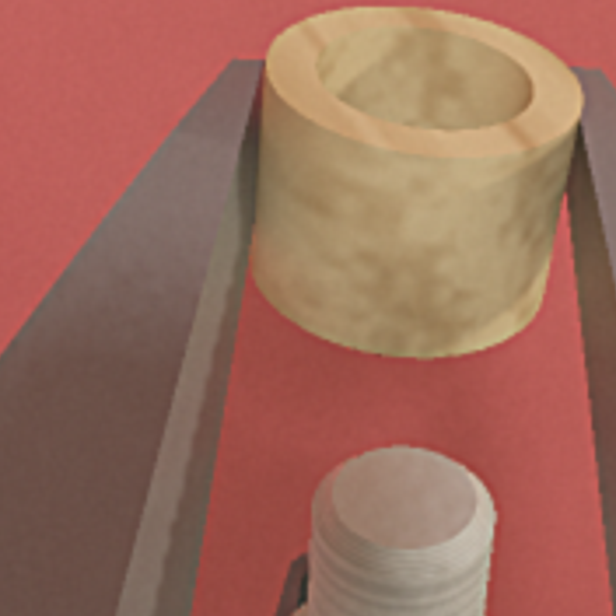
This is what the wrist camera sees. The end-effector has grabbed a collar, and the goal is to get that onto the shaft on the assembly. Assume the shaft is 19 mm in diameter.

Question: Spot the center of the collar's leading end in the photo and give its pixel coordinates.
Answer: x=397, y=267
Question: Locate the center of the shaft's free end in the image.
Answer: x=404, y=495
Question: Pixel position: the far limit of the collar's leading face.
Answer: x=404, y=190
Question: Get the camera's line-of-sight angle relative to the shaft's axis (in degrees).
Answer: 47°
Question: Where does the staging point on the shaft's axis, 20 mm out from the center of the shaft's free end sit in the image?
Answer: x=417, y=340
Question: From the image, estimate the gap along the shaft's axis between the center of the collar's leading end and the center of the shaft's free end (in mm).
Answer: 25.3 mm
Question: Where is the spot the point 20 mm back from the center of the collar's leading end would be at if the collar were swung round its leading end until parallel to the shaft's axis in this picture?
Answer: x=410, y=85
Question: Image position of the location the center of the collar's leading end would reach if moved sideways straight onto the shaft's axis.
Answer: x=420, y=295
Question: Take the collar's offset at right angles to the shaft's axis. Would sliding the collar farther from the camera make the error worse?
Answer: Yes
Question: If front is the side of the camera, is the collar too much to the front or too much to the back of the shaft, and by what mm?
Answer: Too much to the back, 4.4 mm.
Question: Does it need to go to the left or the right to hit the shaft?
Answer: right
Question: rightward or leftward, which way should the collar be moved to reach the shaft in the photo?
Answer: rightward
